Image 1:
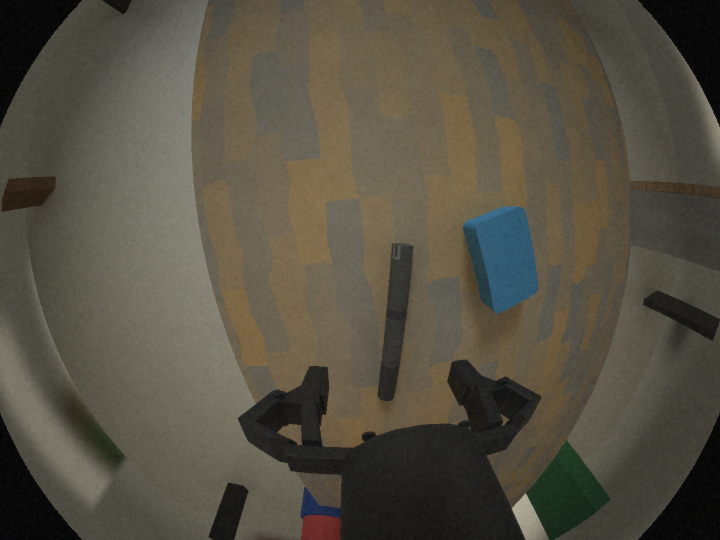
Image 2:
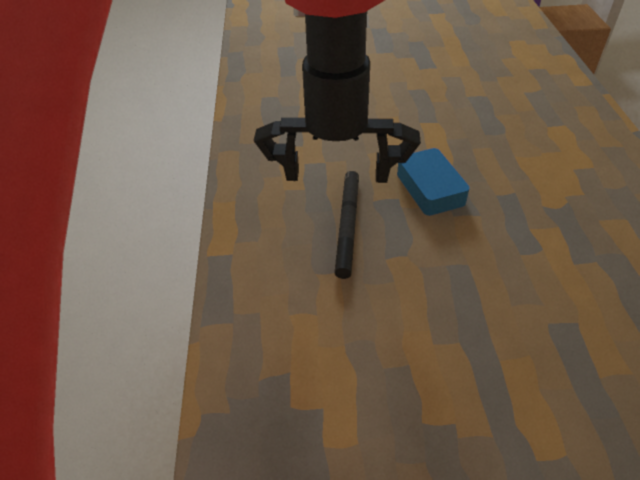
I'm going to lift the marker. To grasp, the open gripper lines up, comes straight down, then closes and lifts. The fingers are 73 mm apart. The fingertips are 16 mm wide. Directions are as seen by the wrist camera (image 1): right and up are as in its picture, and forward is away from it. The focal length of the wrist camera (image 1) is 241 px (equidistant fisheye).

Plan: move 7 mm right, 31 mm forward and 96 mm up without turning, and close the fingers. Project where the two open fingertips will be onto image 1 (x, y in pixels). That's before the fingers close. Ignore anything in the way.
(343, 220) and (445, 222)

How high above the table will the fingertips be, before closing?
12 mm

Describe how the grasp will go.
The fingers miss it, and close on air.
